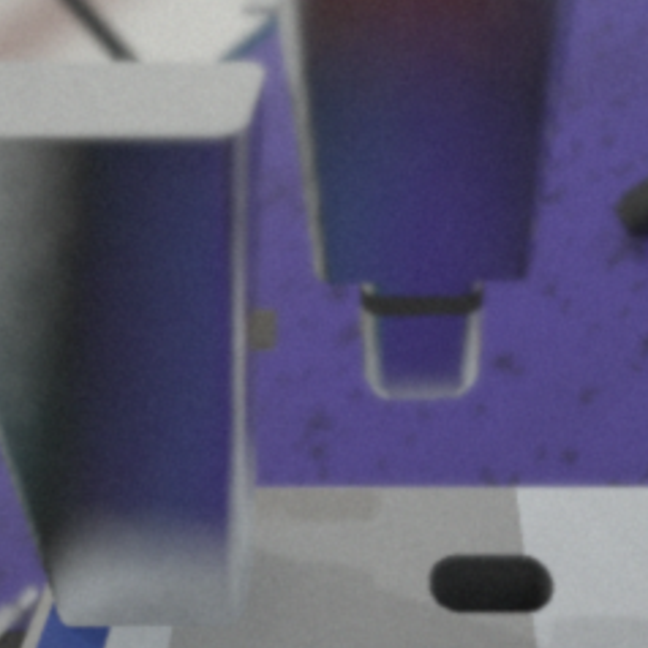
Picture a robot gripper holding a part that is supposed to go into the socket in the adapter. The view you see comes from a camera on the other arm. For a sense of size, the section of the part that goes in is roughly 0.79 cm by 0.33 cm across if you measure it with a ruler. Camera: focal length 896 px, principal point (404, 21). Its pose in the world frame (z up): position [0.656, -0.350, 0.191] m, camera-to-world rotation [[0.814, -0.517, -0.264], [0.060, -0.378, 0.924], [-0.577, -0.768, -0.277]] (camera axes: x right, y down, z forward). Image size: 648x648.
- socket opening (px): (491, 582)
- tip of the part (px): (420, 383)
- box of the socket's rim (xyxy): [432, 557, 550, 609]
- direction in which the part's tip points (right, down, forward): [0.00, 0.93, 0.38]
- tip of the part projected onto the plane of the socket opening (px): (419, 566)

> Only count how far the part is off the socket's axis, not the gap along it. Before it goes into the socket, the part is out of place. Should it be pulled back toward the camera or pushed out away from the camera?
Pulled back

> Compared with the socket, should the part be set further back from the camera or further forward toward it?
Further forward

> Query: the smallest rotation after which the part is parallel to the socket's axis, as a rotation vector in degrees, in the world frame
[0, 0, 0]

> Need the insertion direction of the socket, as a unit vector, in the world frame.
[-0.58, 0.00, -0.82]

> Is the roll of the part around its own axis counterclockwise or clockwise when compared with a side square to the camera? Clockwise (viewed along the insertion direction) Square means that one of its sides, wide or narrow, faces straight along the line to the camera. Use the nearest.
counterclockwise

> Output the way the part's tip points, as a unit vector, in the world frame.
[-0.58, 0.00, -0.82]
